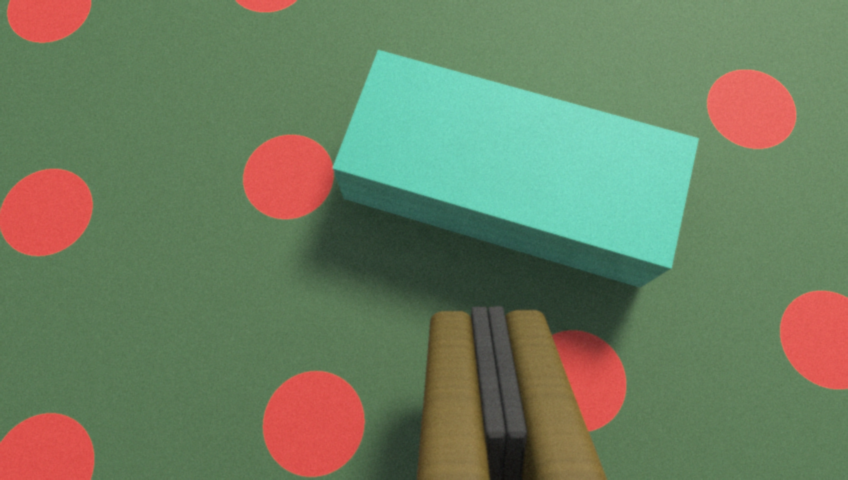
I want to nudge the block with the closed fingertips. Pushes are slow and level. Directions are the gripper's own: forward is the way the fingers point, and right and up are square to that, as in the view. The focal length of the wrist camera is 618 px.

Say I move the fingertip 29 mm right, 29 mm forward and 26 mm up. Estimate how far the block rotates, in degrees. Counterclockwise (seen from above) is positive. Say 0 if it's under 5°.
45

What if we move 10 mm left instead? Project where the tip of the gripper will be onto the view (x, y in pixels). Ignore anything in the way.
[425, 344]
